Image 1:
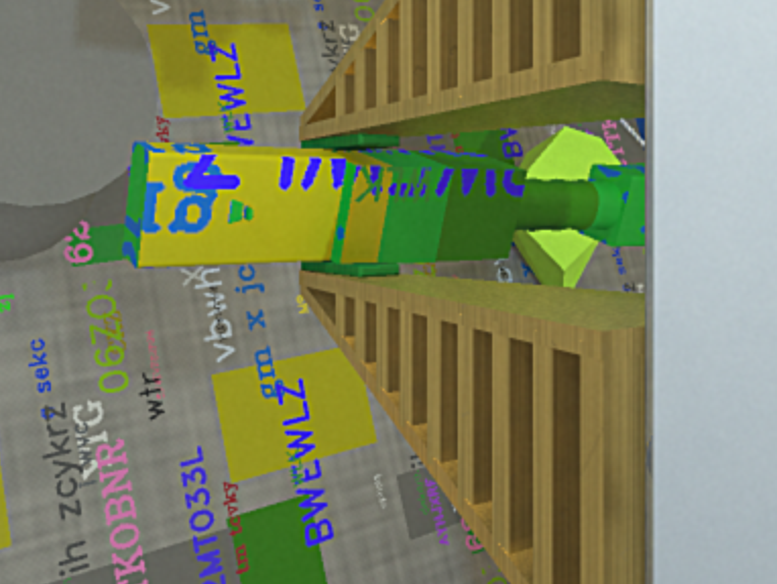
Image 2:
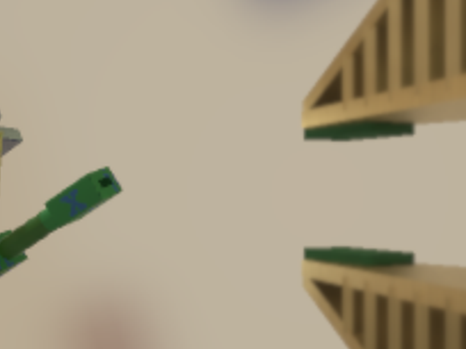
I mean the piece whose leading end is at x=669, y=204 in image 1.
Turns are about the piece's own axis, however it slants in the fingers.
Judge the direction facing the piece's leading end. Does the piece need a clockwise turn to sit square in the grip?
yes

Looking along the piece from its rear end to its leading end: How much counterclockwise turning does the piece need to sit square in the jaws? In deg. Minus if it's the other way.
+17

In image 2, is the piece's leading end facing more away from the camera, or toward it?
toward
